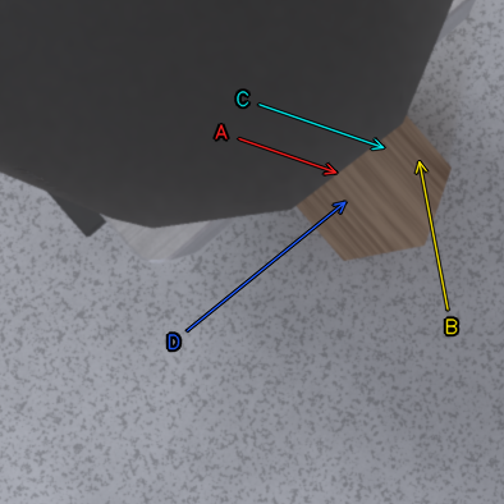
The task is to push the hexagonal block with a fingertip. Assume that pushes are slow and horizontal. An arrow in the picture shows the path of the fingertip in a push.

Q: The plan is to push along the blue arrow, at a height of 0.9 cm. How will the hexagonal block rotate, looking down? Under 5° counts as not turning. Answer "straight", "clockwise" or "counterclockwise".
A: straight
